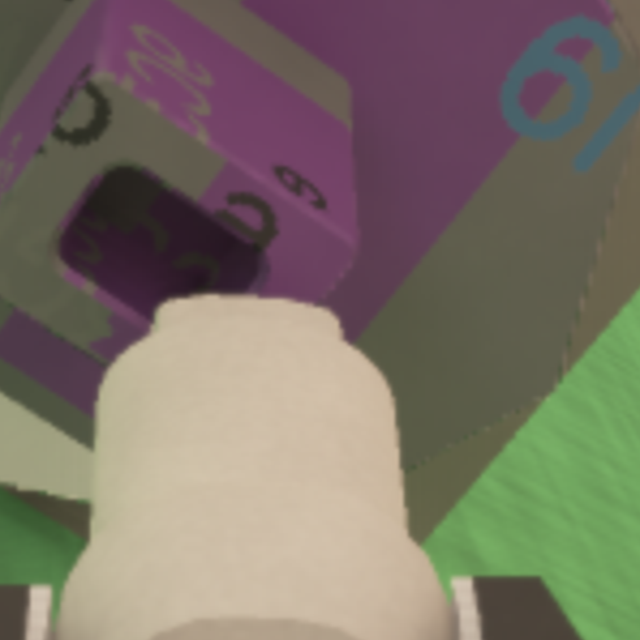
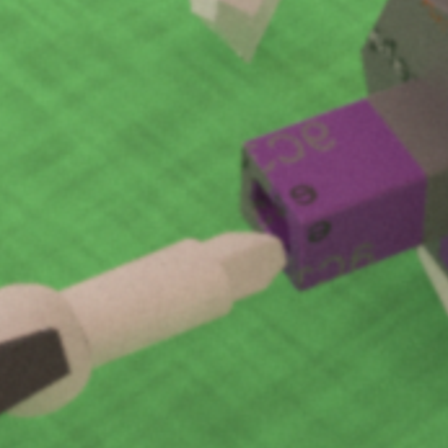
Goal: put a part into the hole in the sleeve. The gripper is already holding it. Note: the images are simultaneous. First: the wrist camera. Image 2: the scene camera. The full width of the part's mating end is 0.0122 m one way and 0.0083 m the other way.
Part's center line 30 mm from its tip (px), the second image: (115, 313)
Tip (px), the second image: (274, 248)
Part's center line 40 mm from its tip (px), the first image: (251, 616)
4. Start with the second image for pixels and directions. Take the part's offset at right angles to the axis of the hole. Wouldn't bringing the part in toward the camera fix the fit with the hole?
No
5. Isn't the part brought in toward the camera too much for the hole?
Yes
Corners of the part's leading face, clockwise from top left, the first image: (196, 294), (295, 299), (291, 360), (192, 355)
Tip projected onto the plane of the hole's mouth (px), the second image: (289, 243)
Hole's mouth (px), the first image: (158, 259)
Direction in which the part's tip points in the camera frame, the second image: [0.85, -0.28, 0.44]
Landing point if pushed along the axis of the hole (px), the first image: (244, 311)
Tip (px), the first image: (243, 327)
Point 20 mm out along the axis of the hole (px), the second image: (164, 258)
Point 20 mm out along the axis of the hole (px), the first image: (145, 378)
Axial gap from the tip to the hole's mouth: 2.8 mm
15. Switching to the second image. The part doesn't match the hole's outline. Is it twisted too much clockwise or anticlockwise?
anticlockwise
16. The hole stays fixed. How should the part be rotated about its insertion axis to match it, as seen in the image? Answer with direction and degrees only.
clockwise 32.0 degrees
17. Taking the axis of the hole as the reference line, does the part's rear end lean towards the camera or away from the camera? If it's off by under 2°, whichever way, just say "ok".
ok
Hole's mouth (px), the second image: (269, 217)
